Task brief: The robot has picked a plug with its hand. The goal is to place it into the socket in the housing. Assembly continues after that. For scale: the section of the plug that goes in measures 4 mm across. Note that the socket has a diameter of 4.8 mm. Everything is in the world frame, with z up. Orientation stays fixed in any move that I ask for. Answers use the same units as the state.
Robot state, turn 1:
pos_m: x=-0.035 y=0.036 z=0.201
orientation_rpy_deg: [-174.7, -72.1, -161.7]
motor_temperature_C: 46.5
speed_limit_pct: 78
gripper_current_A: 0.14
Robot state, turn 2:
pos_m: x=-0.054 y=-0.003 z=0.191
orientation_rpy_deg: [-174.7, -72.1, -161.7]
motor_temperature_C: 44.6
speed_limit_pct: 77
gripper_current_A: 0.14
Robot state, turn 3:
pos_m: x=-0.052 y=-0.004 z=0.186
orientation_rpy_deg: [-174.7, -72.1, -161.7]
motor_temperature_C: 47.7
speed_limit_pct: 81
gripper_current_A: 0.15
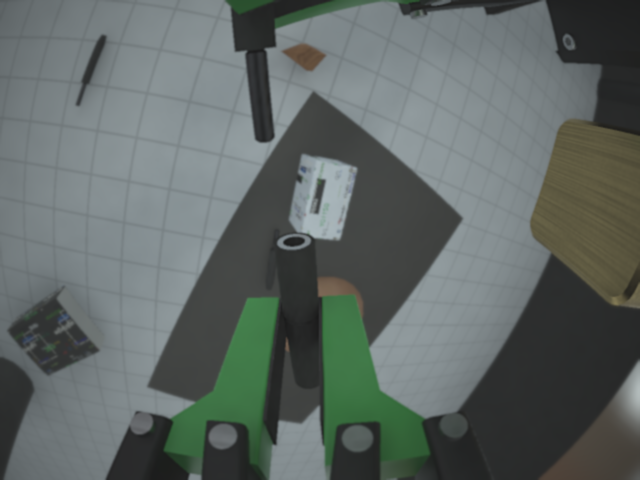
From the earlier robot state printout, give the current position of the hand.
x=-0.052 y=-0.004 z=0.186
